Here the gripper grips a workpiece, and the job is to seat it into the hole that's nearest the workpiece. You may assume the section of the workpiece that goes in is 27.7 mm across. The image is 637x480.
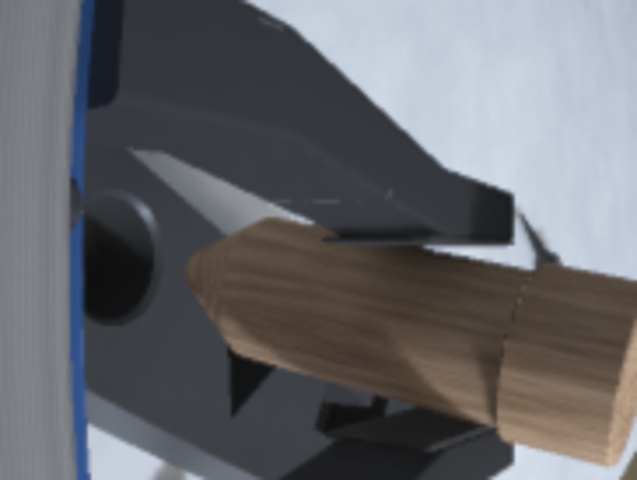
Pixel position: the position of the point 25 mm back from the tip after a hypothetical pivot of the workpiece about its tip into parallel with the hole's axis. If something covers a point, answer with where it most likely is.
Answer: x=292, y=270
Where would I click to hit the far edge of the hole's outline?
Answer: x=158, y=258
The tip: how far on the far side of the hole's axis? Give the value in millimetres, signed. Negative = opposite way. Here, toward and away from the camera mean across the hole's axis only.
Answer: -2
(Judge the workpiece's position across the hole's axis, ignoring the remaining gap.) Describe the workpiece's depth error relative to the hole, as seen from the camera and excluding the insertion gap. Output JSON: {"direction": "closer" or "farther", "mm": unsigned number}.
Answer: {"direction": "closer", "mm": 2}
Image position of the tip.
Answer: x=197, y=269
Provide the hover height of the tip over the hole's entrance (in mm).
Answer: 29 mm
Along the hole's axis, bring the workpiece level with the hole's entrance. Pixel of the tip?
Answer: x=109, y=269
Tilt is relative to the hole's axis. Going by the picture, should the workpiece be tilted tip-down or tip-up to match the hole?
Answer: tip-down
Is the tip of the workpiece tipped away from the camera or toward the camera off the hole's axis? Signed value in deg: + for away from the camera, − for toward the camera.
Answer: -6.3
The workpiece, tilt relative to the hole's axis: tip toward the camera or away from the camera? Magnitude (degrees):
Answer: toward, 6.3°
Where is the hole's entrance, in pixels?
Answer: x=114, y=257
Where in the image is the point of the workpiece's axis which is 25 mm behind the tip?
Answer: x=298, y=295
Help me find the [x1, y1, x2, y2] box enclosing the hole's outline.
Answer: [67, 196, 158, 319]
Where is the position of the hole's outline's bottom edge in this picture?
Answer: x=115, y=319
